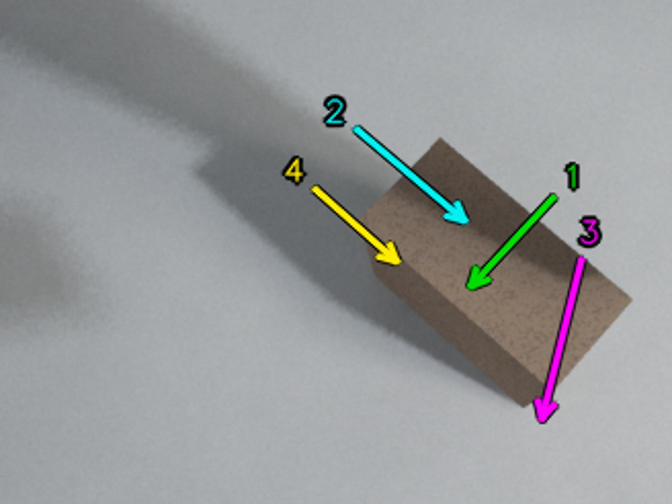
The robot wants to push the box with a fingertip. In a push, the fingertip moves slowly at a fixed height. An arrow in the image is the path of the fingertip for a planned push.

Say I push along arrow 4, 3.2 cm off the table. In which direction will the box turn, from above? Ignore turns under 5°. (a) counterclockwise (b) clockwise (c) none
a
